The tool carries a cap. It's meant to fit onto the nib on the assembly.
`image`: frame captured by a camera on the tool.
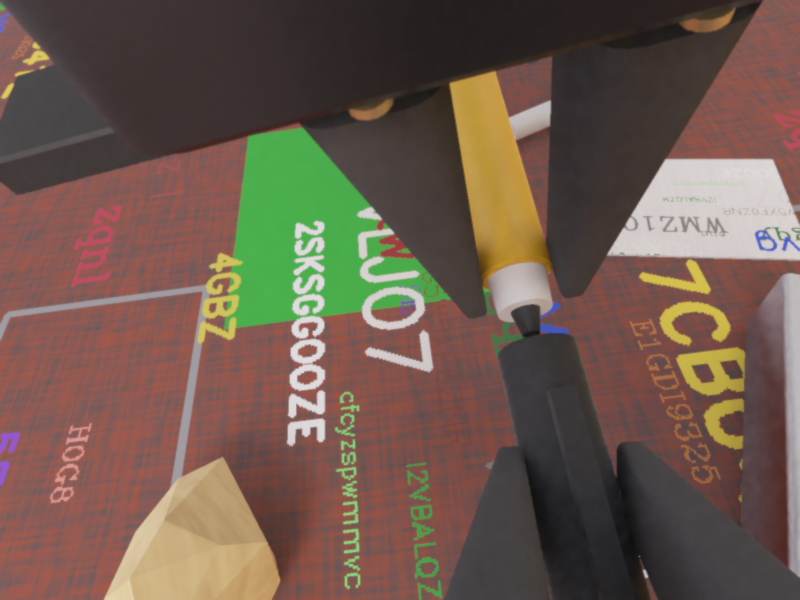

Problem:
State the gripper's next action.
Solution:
It's lined up and straight, so push it straight on.
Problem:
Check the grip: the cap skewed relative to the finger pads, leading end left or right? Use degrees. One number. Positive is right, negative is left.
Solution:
-7
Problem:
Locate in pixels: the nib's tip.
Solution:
x=531, y=334
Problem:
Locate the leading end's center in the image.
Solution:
x=535, y=347
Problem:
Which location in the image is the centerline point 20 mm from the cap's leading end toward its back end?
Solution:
x=560, y=445
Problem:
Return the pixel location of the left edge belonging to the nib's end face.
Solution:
x=522, y=336
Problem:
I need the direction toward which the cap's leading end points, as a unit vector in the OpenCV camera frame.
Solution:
[-0.13, -0.89, 0.43]
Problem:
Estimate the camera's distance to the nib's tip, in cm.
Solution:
11.7 cm
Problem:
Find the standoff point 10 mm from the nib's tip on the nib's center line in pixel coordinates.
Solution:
x=543, y=380
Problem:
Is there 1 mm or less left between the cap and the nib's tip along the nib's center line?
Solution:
No
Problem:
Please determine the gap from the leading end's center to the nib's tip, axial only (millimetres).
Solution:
3.0
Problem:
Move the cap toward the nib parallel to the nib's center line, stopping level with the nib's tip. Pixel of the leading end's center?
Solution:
x=532, y=334
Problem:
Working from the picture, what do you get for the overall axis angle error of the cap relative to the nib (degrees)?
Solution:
0
